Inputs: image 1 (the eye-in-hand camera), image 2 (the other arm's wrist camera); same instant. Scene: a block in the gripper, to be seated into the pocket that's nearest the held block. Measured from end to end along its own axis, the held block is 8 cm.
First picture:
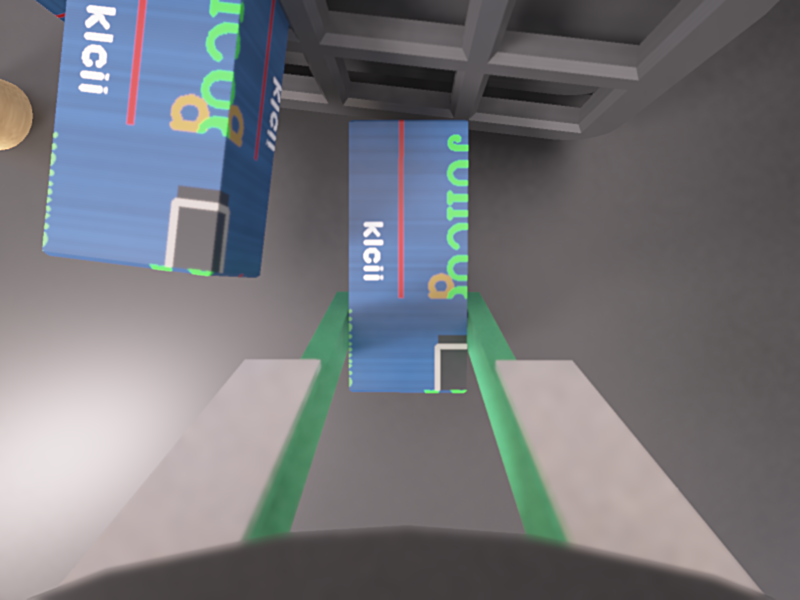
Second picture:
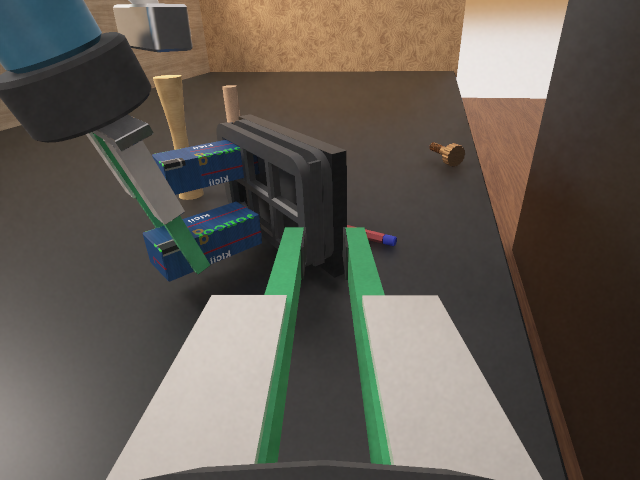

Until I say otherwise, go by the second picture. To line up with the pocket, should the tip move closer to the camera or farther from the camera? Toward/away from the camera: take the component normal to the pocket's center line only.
Farther
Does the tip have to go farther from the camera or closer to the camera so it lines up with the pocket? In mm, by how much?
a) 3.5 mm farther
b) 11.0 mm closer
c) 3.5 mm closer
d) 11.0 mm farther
a
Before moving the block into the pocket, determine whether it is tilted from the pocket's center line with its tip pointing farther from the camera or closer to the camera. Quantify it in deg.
Farther, 6 degrees
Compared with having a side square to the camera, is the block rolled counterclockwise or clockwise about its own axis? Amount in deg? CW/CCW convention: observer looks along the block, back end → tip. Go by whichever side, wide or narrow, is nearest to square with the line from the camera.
Clockwise, 30 degrees
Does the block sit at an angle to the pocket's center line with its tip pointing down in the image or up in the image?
Up
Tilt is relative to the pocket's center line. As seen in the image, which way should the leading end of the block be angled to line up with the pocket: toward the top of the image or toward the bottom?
bottom
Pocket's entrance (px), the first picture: [396, 90]
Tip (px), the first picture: [408, 135]
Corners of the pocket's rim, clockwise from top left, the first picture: [332, 60], [457, 74], [448, 115], [347, 103]
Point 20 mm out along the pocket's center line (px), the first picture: [388, 154]
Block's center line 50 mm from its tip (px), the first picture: [408, 290]
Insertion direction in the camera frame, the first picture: [0.12, -0.99, -0.03]
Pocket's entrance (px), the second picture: [260, 212]
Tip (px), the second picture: [249, 221]
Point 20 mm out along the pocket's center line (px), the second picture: [238, 219]
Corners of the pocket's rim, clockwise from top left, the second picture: [249, 191], [268, 204], [271, 234], [252, 219]
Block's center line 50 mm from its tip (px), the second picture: [193, 242]
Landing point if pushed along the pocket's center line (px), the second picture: [263, 217]
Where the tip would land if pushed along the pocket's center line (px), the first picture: [413, 96]
